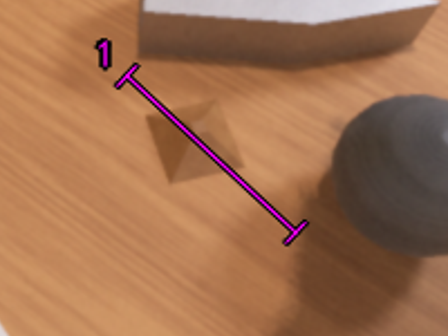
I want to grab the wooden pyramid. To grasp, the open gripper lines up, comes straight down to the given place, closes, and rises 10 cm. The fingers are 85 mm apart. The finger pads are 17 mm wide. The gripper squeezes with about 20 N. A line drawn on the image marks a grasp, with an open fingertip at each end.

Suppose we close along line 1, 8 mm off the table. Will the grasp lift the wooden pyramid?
No.
